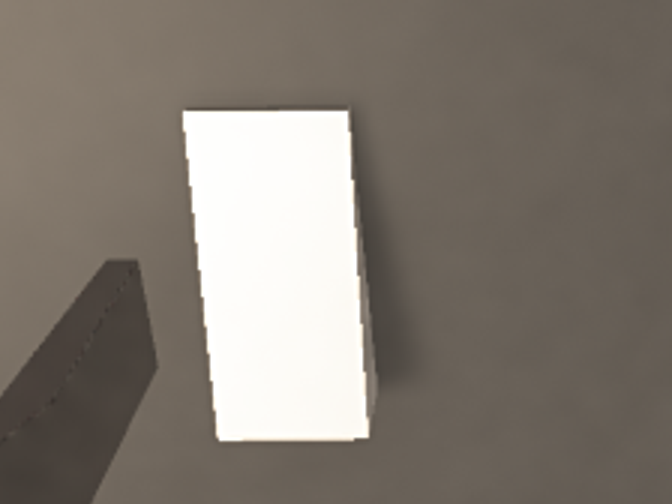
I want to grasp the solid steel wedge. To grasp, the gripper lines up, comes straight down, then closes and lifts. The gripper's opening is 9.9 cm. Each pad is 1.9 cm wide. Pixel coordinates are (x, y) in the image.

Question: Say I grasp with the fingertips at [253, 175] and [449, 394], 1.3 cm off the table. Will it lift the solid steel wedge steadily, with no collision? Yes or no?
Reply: No
